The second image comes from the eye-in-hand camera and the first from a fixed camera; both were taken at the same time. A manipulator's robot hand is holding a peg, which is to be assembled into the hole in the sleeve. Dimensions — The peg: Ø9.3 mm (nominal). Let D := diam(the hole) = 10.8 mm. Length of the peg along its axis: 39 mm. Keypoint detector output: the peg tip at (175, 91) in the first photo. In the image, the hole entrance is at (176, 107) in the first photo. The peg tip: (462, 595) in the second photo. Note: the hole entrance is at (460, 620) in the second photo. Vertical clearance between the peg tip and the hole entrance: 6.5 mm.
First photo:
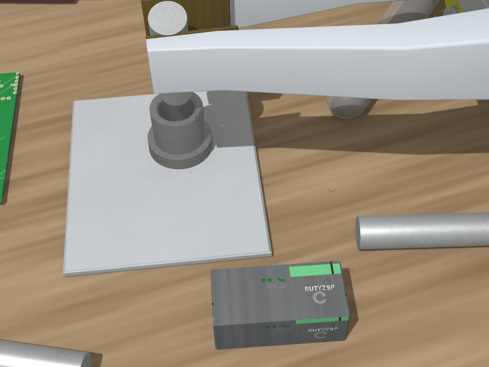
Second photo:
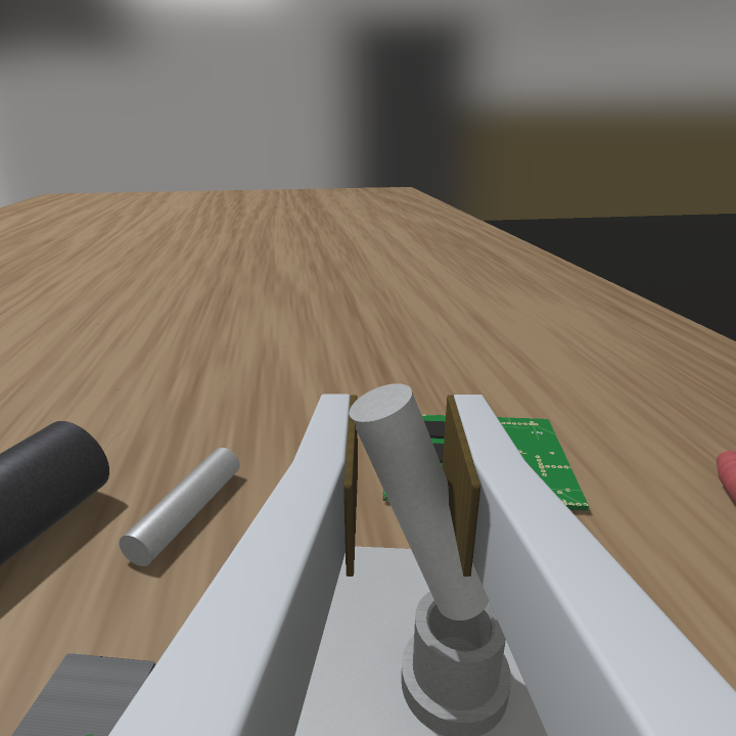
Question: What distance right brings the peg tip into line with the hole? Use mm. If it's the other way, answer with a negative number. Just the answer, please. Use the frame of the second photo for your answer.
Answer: 0.0
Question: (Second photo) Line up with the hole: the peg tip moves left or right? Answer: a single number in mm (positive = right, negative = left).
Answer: 0.0
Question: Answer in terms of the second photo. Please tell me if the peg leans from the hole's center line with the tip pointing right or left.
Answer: Right
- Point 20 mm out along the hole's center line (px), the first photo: (169, 54)
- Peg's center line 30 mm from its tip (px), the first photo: (169, 37)
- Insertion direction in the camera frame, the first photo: [0.02, 0.64, 0.77]
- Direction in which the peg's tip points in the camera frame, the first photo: [-0.04, 0.32, 0.95]
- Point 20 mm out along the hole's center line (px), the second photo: (469, 530)
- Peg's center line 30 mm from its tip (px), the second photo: (402, 454)
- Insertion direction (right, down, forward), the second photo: [0.00, 0.91, 0.42]
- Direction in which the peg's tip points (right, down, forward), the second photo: [0.36, 0.85, 0.39]
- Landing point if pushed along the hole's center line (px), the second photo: (460, 623)
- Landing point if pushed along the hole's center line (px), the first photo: (177, 107)
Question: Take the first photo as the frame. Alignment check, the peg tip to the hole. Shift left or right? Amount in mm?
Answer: Left, 0.5 mm
